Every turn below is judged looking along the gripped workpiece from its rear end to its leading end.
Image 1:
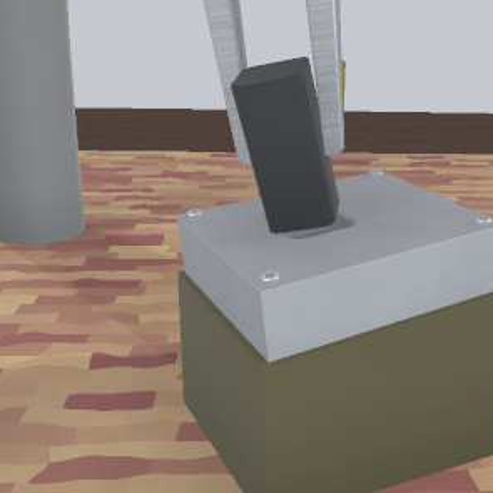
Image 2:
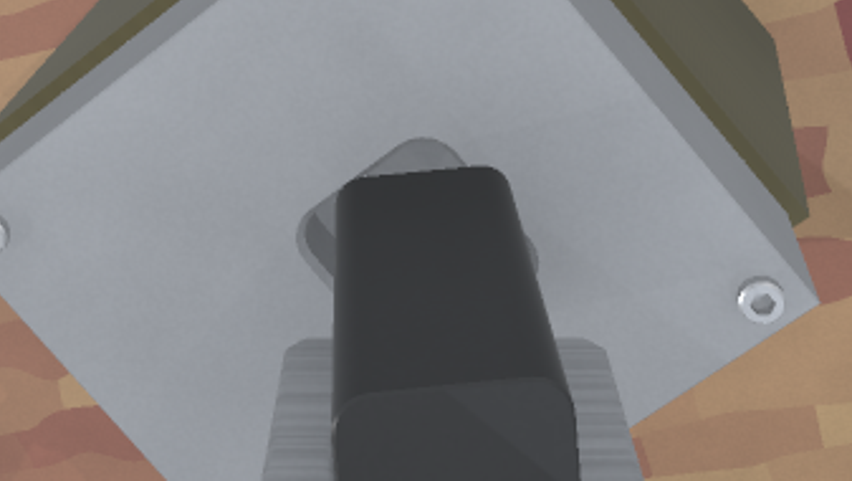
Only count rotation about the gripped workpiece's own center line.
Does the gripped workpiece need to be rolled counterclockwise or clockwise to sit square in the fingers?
Clockwise
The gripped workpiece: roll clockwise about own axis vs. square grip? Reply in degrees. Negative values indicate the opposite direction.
-5
